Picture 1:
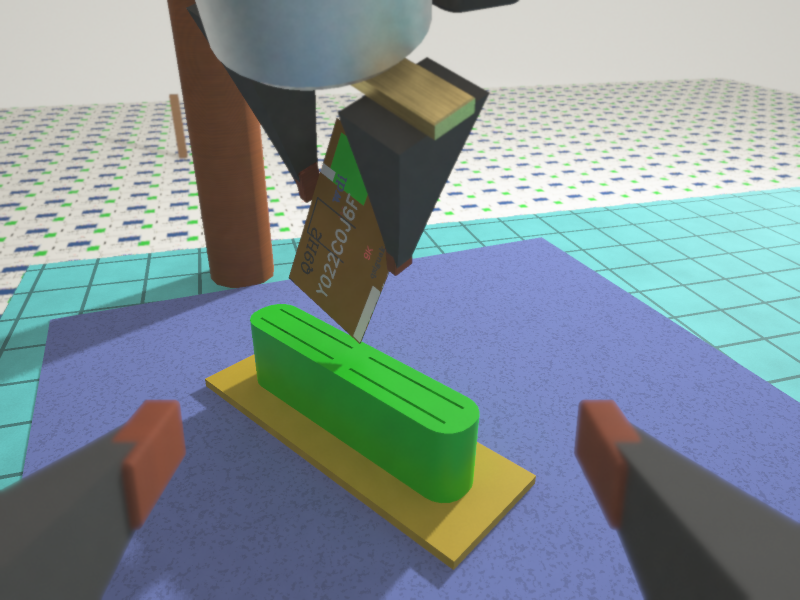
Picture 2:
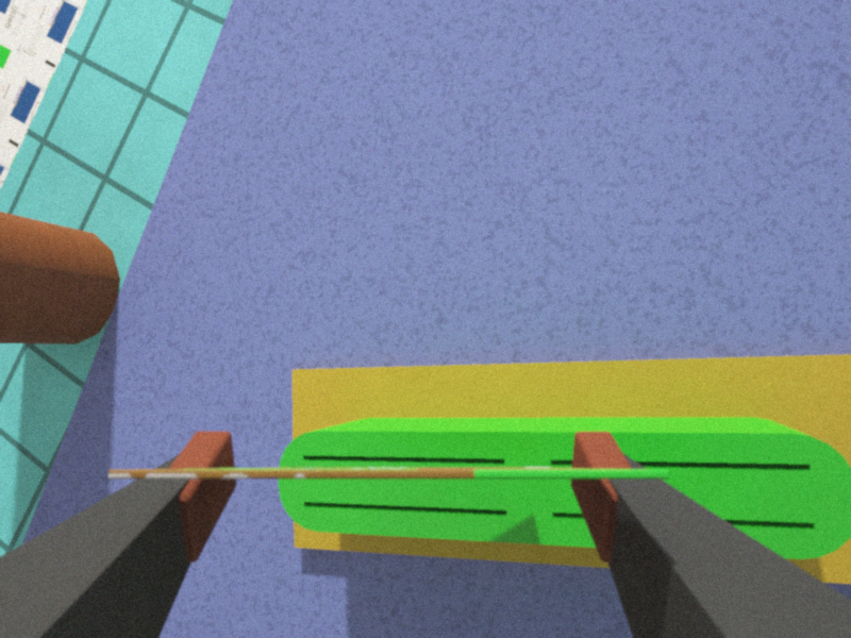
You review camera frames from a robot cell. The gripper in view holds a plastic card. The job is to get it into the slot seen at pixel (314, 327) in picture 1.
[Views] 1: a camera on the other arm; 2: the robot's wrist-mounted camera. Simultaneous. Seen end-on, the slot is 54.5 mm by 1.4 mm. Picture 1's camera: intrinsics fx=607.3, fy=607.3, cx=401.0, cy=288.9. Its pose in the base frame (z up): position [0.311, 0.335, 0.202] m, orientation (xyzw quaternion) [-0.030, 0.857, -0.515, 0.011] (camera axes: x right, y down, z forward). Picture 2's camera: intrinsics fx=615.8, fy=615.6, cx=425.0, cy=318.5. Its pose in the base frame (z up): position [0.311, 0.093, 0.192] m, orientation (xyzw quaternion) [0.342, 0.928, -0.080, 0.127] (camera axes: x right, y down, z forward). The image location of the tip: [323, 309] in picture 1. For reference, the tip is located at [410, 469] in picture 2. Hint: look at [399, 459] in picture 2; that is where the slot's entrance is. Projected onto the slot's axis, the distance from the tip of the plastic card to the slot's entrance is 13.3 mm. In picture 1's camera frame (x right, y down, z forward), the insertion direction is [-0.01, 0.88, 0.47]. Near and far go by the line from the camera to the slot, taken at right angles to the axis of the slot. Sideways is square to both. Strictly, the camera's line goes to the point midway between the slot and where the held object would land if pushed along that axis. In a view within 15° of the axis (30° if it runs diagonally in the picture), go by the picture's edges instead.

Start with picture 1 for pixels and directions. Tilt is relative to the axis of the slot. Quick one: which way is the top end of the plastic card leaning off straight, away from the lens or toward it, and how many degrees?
Toward the lens, 7°
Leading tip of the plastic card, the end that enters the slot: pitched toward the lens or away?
Away
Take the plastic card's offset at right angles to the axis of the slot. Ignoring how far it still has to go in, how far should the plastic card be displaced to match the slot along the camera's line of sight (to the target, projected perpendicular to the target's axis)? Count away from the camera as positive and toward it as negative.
+5.7 mm
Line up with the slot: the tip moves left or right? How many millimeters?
4.7 mm left
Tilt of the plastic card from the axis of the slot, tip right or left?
Left
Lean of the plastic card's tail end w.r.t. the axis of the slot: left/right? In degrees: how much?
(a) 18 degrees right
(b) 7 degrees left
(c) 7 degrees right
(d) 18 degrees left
a
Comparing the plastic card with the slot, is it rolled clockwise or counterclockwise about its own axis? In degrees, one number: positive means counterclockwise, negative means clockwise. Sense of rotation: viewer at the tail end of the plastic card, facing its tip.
0
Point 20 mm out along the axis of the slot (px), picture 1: [312, 292]
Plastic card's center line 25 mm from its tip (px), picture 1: [337, 267]
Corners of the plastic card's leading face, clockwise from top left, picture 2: [299, 467], [520, 467], [520, 471], [299, 471]
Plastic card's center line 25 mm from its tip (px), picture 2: [407, 469]
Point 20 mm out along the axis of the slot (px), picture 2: [369, 473]
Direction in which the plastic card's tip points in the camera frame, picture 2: [0.00, 0.23, 0.97]
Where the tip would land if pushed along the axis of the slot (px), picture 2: [426, 460]
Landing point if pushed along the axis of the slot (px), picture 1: [324, 333]
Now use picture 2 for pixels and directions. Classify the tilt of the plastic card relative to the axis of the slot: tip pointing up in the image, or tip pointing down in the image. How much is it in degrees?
1 degree down
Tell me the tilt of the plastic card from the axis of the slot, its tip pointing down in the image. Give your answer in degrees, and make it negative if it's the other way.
1
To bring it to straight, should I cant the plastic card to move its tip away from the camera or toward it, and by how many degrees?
Tip toward the camera, 19°
